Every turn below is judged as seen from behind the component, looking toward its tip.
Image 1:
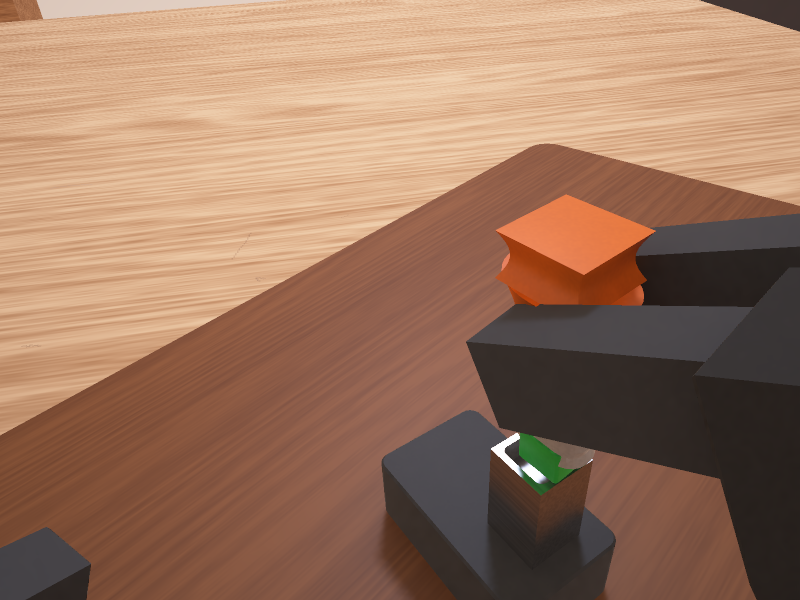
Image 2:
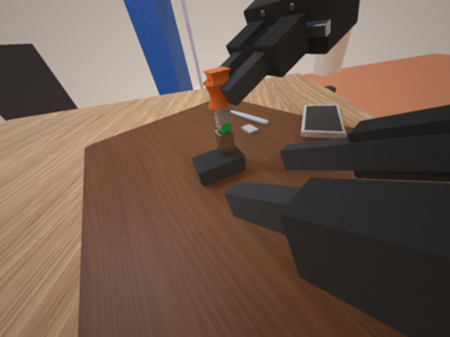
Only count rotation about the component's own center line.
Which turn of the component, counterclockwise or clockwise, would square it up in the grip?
Counterclockwise
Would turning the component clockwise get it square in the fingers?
No
